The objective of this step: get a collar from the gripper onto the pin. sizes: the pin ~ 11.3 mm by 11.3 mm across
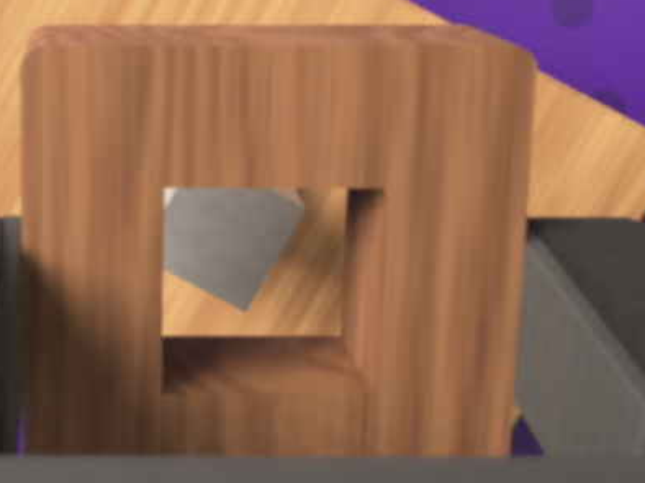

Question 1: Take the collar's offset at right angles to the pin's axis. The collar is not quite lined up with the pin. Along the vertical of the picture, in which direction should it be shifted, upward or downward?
Downward
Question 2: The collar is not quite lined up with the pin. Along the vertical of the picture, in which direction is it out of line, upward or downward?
Upward
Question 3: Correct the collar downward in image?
Yes
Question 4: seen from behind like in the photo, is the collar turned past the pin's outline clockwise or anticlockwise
anticlockwise
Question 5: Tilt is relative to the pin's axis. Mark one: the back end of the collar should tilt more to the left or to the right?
left
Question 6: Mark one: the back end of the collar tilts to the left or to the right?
right
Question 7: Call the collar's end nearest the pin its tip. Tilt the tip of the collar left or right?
Right
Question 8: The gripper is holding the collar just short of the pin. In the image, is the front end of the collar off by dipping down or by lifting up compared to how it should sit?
up
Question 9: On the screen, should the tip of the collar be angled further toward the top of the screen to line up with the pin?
No
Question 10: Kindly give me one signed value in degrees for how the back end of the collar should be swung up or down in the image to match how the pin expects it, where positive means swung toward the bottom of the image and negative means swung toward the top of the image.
-2°
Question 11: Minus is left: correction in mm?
-1.2 mm
